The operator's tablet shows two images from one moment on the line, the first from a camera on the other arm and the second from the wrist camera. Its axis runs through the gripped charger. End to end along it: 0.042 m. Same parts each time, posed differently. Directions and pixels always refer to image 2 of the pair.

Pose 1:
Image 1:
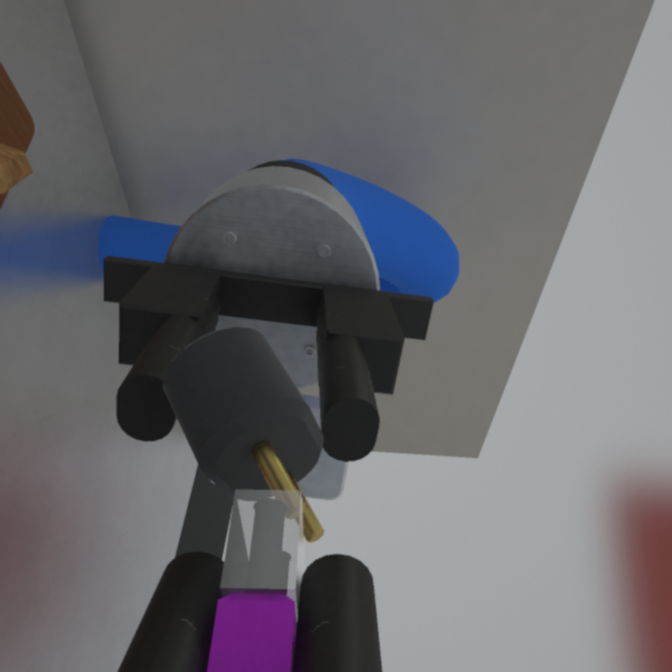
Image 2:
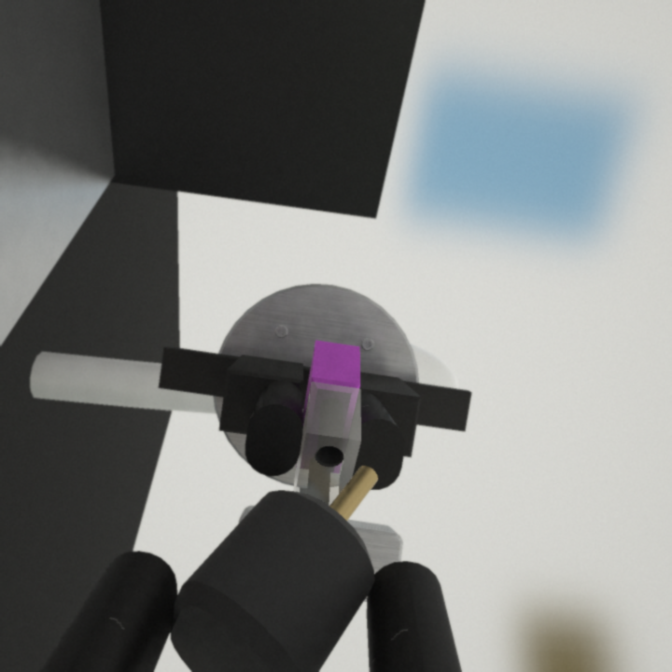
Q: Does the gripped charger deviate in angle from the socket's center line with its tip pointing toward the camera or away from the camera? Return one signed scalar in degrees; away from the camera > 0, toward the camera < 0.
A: -4
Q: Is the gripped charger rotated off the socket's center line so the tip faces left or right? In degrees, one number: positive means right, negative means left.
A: 31
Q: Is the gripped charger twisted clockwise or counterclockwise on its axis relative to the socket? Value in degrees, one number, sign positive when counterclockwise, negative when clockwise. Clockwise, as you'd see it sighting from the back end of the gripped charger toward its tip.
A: -14
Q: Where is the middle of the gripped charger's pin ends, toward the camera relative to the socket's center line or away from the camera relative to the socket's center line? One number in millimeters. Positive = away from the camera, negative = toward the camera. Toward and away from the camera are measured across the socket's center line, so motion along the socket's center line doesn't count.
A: -2.4
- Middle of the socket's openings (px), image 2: [322, 486]
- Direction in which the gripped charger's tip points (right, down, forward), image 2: [0.55, -0.50, 0.67]
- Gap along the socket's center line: 3.4 mm

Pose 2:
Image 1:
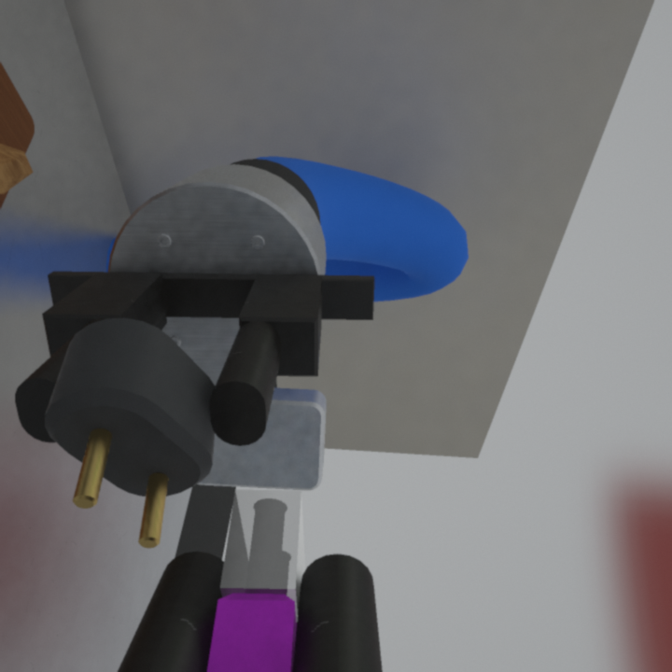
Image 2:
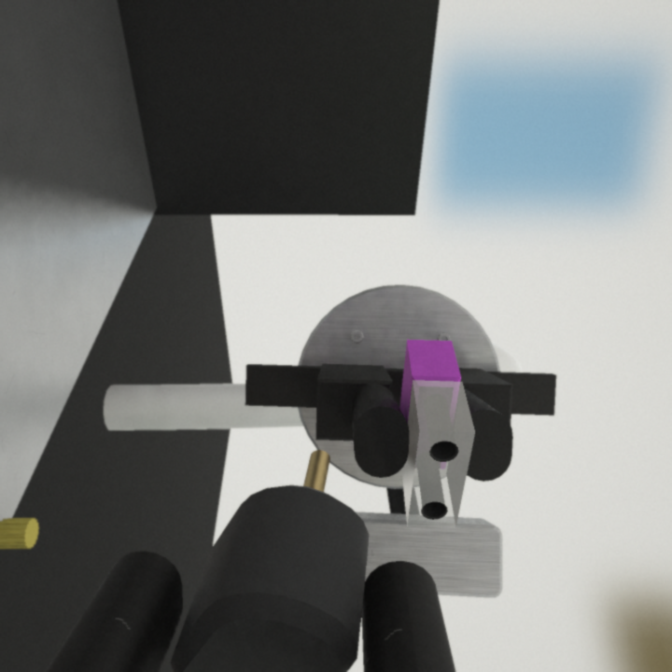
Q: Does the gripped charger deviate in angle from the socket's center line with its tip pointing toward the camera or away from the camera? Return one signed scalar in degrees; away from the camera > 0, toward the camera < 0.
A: 0
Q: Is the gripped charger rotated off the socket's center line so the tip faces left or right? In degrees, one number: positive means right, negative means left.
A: 6
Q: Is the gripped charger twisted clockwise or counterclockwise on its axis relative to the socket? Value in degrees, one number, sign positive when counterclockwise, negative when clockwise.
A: -26
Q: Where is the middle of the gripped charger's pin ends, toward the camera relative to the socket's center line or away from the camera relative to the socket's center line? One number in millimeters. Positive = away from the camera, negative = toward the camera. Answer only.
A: -2.7
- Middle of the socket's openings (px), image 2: [438, 482]
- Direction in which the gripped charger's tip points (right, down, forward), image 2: [0.14, -0.54, 0.83]
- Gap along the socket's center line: 1.4 mm

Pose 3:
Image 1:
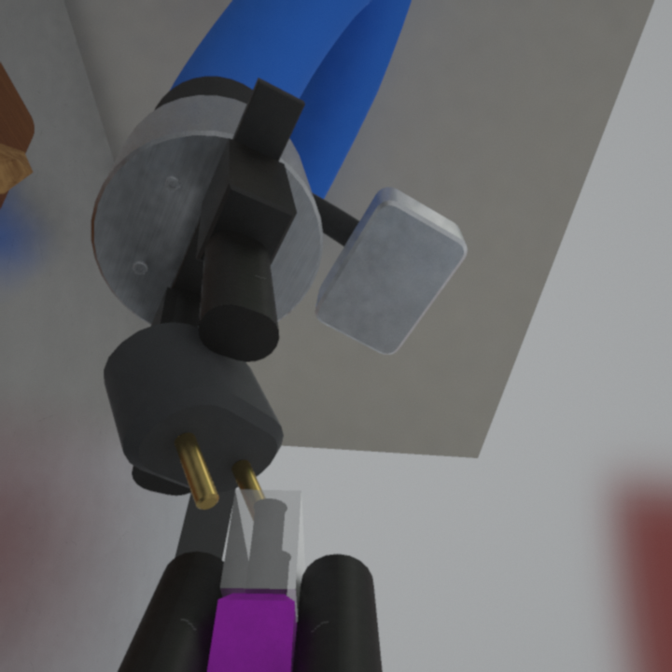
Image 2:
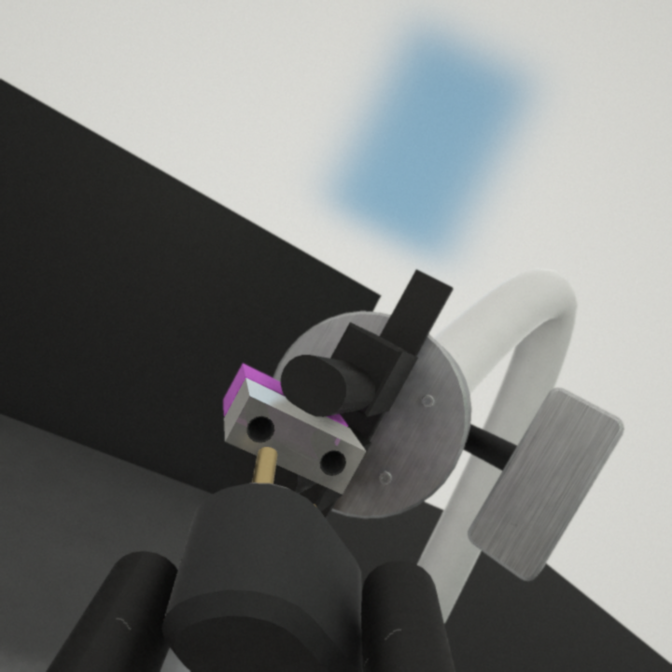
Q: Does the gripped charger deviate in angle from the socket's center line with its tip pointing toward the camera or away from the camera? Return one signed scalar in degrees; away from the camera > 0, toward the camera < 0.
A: -20
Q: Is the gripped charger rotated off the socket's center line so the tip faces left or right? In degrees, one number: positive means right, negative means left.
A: 19
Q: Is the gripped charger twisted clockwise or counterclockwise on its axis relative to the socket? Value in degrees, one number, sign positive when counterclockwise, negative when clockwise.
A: -33
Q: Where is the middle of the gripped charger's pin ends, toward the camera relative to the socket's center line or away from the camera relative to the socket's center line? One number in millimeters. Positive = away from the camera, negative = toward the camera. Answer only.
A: 5.6
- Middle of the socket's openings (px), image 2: [297, 446]
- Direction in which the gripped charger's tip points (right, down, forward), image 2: [0.03, -0.54, 0.84]
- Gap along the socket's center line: 3.3 mm
